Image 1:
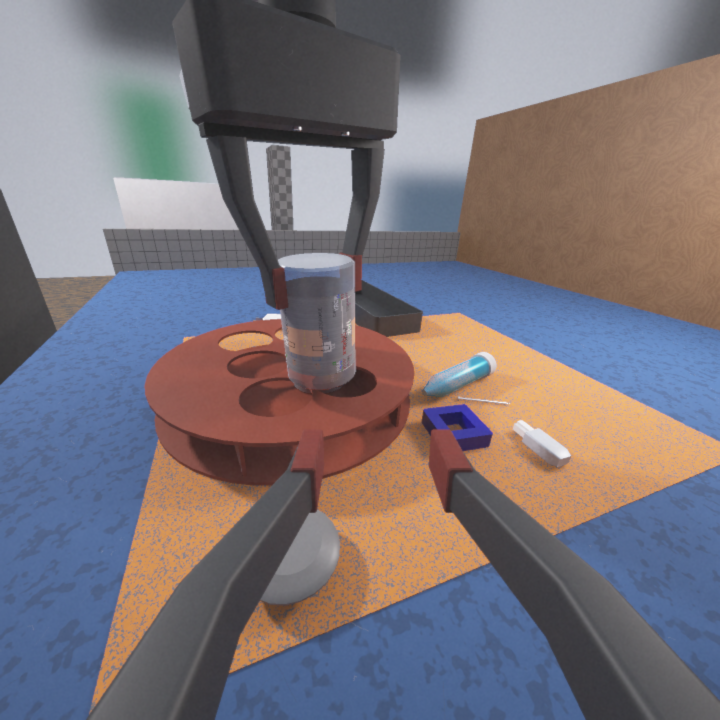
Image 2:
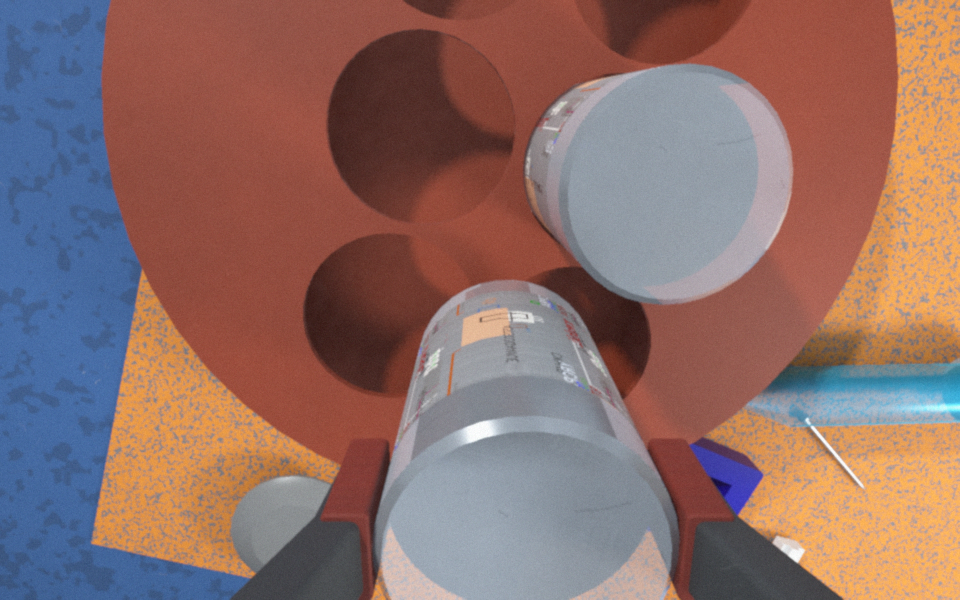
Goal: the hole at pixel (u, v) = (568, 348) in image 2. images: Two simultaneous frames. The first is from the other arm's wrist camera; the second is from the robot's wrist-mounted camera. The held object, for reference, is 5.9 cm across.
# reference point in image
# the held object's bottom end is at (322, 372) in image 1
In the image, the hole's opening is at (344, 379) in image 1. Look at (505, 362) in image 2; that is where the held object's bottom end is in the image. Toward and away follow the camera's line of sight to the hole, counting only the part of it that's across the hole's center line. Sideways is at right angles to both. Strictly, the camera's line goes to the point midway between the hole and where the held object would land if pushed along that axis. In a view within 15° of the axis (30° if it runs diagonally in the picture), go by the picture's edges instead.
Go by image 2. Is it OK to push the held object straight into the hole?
Not yet. Swing the held object's rear end 3° right, pivoting on its leading end. Move the held object 22.3 mm right and 10.4 mm away from the camera. Then guide it straight in.
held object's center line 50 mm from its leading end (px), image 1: (318, 319)
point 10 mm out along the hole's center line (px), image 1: (345, 370)
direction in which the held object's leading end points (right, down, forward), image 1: [0.01, 0.88, 0.47]
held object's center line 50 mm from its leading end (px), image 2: (513, 435)
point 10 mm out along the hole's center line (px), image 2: (574, 358)
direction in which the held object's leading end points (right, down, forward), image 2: [0.00, -0.29, 0.96]
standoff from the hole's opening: 14.8 mm
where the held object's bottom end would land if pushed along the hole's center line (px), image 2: (501, 346)
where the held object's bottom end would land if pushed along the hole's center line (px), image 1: (322, 386)
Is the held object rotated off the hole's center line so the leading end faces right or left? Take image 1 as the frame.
right
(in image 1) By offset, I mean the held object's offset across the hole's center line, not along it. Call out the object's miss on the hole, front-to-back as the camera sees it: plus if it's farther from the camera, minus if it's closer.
-13.4 mm
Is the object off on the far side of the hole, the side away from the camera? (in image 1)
No
